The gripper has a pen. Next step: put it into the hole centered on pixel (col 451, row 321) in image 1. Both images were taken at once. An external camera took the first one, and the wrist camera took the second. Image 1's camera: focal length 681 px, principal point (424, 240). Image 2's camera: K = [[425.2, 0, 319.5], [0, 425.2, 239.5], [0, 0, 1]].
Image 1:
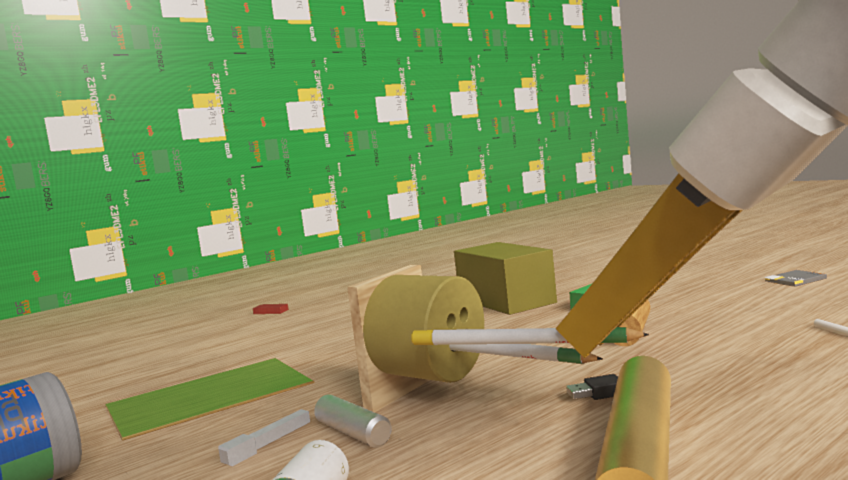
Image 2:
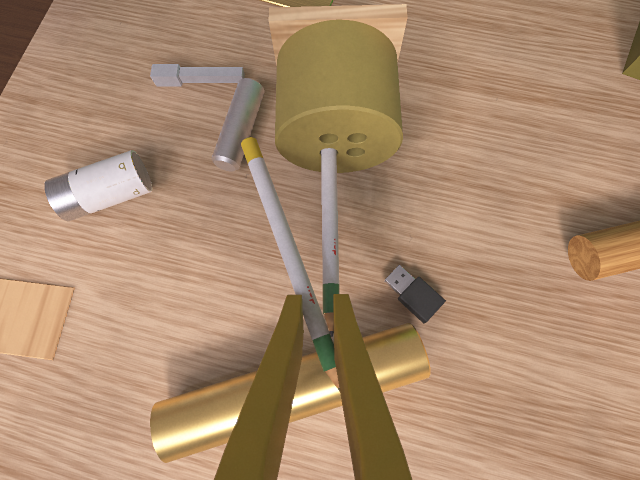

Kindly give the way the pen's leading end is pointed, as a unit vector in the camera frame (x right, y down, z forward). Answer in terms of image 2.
[-0.35, -0.90, 0.27]

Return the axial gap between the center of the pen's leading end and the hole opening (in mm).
1.2

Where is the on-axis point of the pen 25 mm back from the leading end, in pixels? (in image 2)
(264, 185)

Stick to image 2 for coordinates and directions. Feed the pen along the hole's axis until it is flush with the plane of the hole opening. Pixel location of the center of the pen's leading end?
(248, 138)

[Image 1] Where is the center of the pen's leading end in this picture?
(412, 337)

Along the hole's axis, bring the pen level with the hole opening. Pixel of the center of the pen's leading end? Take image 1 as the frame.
(411, 337)

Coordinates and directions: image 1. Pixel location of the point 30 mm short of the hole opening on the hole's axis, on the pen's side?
(494, 324)

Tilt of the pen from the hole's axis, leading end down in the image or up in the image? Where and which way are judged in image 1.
Down

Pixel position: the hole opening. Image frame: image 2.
(328, 139)

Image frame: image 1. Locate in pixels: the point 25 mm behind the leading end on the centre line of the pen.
(457, 337)

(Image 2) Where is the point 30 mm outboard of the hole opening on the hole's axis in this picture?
(329, 196)

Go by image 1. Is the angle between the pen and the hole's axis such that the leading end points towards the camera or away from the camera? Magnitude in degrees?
19° towards

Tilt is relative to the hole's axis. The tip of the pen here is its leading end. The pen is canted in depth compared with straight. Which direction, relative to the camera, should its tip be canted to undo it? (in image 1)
Away from the camera

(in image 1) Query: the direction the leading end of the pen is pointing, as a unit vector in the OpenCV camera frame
[-0.95, 0.05, 0.29]

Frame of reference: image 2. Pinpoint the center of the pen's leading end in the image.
(248, 140)

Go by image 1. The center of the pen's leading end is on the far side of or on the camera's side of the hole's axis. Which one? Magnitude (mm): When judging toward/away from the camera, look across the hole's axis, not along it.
37.4 mm to the camera's side

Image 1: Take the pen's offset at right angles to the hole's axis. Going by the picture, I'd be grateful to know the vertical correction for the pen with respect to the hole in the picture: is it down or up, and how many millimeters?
Up, 11.2 mm
